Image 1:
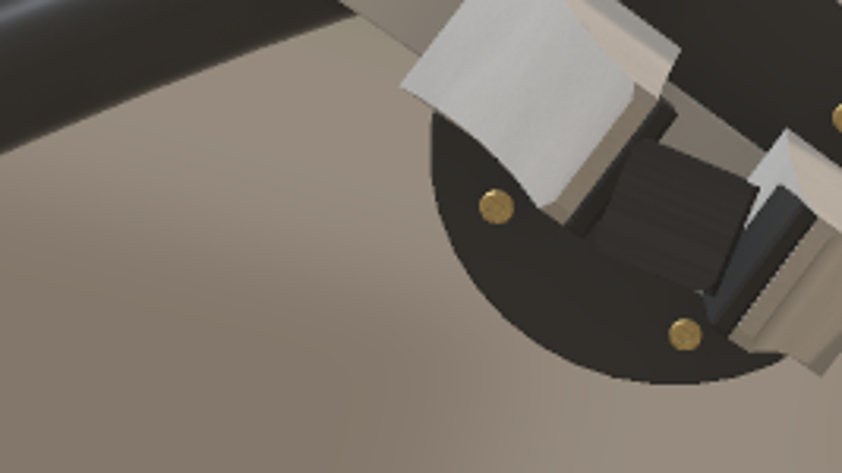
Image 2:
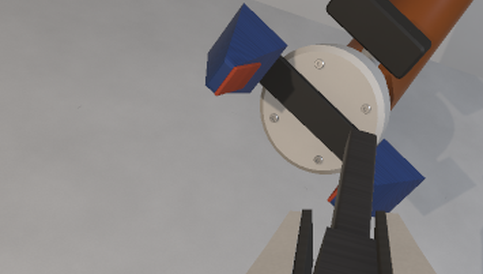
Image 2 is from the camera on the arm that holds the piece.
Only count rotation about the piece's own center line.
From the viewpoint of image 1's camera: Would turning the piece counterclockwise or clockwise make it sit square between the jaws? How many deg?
14° clockwise

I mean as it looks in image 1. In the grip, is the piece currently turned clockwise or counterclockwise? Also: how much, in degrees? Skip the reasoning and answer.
14° counterclockwise

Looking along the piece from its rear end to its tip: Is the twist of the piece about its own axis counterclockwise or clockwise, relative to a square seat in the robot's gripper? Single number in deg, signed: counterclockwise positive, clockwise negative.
-14
